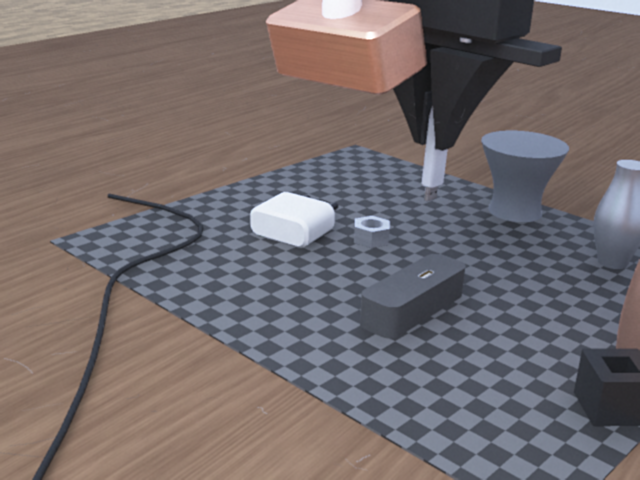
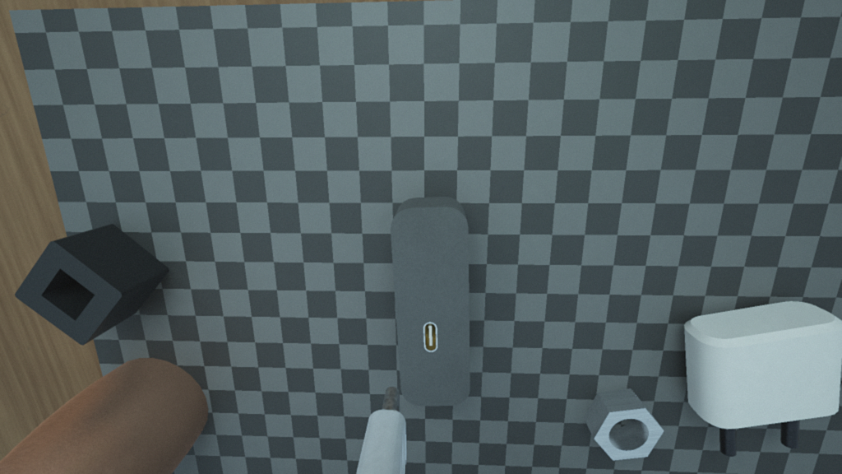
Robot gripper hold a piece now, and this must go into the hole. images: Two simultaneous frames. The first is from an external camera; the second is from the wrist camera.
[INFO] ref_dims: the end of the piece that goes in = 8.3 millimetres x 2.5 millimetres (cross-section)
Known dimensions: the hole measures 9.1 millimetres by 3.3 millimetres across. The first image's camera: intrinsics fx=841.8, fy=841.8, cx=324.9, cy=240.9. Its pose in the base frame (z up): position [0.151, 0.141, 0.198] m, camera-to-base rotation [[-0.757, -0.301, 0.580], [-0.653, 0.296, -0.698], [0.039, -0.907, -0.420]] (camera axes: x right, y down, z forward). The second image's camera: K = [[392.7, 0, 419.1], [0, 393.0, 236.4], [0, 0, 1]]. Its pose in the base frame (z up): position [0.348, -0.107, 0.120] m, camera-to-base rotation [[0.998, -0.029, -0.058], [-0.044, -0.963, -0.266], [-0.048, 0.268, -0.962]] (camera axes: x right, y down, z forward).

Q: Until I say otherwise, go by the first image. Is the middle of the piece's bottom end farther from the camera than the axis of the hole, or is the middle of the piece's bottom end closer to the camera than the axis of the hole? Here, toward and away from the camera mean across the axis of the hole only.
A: closer
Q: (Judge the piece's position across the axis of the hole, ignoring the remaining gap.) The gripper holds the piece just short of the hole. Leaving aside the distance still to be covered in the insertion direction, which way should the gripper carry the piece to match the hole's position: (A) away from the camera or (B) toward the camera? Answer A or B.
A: A
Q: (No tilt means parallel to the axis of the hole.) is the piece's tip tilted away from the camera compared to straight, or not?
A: no
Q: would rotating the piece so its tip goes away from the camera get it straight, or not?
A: yes
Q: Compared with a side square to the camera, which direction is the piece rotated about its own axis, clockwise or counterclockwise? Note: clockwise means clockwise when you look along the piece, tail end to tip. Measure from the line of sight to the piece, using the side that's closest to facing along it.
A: clockwise
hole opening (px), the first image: (426, 274)
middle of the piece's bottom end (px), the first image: (430, 199)
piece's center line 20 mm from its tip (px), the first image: (435, 155)
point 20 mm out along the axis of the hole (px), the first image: (429, 236)
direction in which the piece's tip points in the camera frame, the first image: [-0.07, 0.92, 0.39]
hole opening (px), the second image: (430, 337)
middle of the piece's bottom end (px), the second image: (393, 404)
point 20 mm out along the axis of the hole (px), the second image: (428, 378)
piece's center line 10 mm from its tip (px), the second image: (385, 449)
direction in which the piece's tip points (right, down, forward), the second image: [0.05, -0.31, 0.95]
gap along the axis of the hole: 43.5 mm
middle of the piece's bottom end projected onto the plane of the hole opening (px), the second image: (410, 302)
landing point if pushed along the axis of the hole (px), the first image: (421, 285)
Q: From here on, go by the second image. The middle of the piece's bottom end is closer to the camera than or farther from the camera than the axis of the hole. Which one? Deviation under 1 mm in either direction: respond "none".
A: closer
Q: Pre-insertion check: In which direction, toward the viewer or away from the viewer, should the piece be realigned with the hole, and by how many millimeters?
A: Away from the viewer, 10.5 mm
